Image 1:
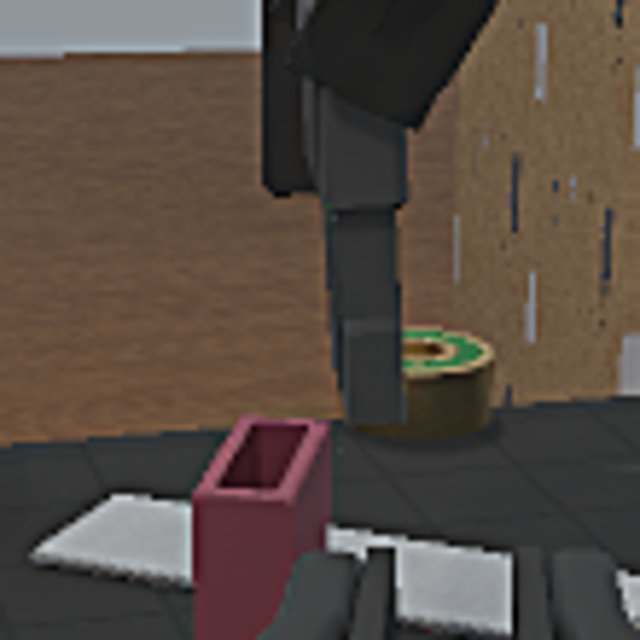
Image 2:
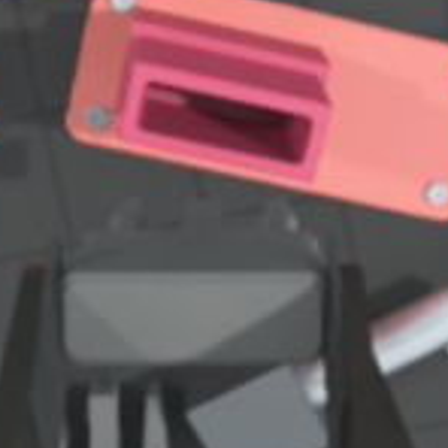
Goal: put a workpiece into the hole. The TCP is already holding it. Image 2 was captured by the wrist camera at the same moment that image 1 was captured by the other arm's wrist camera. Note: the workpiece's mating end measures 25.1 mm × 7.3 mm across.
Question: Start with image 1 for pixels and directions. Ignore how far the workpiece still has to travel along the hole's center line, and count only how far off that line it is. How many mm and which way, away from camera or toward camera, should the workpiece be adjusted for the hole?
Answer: 2 mm away from the camera.

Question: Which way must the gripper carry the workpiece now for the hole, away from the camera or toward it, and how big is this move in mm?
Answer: Away from the camera, 2 mm.

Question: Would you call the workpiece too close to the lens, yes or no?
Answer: Yes

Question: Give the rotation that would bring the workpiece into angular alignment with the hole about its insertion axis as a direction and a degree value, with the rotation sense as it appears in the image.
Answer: clockwise 13 deg

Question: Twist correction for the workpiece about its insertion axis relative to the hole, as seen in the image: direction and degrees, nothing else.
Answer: clockwise 13°

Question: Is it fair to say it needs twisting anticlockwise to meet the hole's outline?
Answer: No

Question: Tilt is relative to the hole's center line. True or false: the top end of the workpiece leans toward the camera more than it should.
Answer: True

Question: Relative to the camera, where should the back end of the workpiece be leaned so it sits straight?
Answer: Away from the camera

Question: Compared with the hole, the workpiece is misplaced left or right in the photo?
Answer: Right

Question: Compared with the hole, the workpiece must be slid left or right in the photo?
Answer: Left

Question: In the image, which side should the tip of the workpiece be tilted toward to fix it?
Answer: Left

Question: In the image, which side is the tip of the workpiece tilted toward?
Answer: Right
